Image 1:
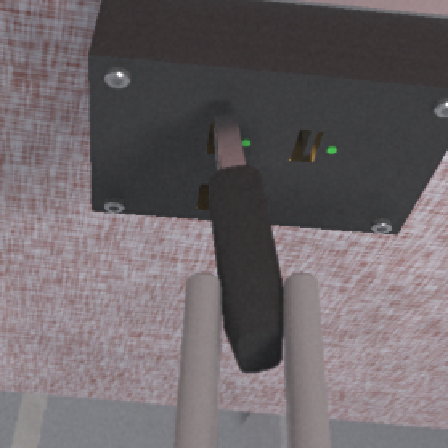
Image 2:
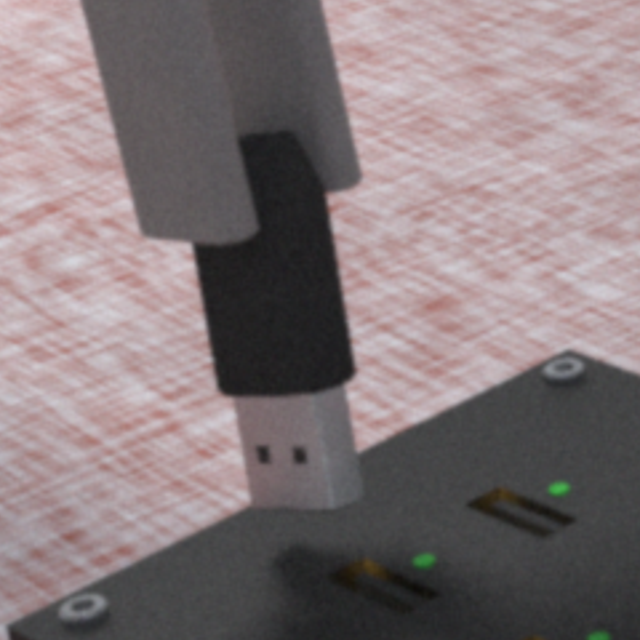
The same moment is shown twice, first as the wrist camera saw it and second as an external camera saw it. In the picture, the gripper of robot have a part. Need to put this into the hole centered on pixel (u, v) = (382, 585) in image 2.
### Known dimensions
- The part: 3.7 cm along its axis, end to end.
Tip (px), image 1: [226, 137]
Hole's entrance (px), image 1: [220, 139]
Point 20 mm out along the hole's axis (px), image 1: [214, 245]
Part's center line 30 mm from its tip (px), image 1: [252, 299]
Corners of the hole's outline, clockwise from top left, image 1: [211, 121], [236, 124], [229, 155], [205, 153]
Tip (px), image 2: [308, 505]
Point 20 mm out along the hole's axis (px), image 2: [352, 402]
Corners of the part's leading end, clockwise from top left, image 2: [250, 509], [284, 498], [366, 500], [333, 512]
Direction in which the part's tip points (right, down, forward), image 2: [0.14, 0.98, 0.13]
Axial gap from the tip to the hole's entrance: 5.5 mm
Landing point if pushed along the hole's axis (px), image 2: [316, 553]
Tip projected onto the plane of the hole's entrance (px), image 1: [227, 110]
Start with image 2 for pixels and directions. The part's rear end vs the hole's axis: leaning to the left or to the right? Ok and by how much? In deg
0°
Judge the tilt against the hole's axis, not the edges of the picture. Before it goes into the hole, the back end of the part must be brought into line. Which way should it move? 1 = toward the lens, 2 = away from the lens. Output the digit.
1
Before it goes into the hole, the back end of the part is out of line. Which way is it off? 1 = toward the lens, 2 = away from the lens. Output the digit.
2
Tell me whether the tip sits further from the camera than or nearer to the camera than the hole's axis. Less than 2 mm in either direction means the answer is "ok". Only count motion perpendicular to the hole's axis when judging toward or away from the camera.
Further
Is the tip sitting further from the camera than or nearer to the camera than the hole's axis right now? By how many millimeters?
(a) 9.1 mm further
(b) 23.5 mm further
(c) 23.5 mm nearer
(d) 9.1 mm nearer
a
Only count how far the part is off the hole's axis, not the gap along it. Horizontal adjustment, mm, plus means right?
5.8 mm
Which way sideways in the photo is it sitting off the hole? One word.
left
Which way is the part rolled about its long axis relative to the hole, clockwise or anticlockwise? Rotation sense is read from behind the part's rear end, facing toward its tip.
Anticlockwise
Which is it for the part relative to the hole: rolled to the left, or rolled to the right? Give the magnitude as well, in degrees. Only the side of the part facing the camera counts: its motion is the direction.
Right, 8°
